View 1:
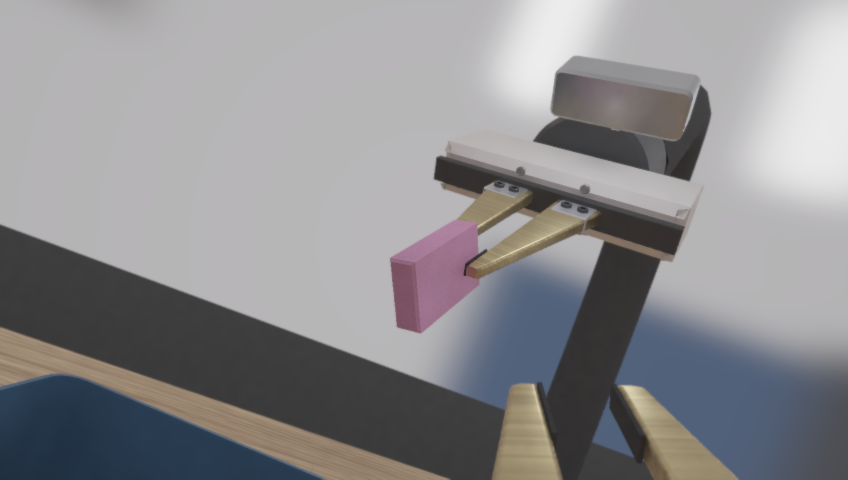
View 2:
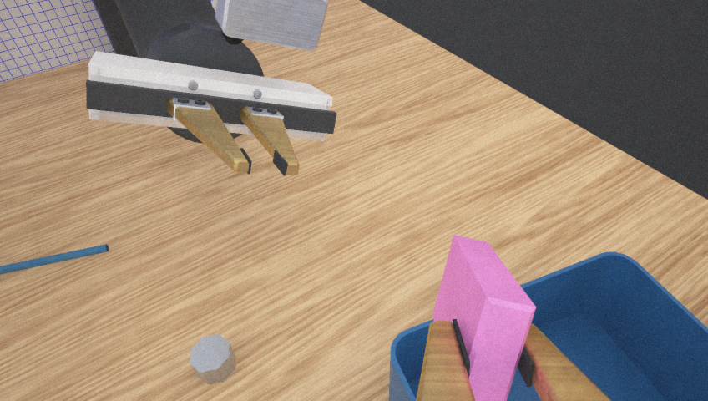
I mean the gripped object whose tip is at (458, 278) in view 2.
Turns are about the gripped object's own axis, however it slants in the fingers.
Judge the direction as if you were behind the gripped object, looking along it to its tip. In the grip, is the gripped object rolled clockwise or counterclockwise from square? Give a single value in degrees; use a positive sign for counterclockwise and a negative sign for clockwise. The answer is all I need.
-12
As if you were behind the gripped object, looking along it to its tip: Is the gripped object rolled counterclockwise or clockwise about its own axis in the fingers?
Clockwise
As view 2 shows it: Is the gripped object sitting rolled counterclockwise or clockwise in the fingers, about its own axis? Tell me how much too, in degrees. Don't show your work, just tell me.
12° clockwise
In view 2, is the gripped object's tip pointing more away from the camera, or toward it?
Away
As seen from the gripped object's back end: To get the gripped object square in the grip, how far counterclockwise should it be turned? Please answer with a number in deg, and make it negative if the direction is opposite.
12
